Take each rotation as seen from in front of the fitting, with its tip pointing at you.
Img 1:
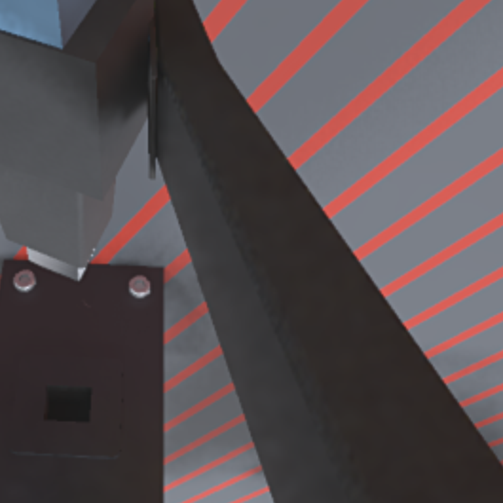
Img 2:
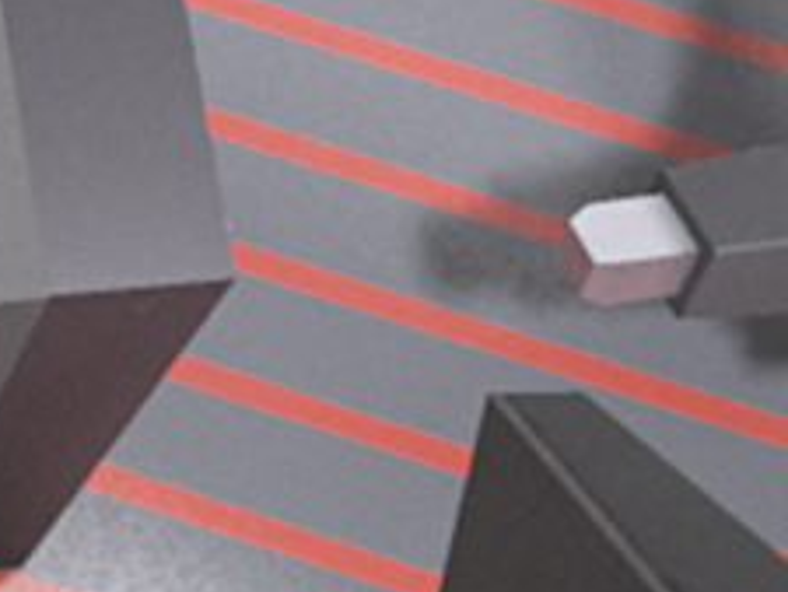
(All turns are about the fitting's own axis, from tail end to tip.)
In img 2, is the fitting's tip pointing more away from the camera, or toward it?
toward

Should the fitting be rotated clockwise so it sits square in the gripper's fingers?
yes
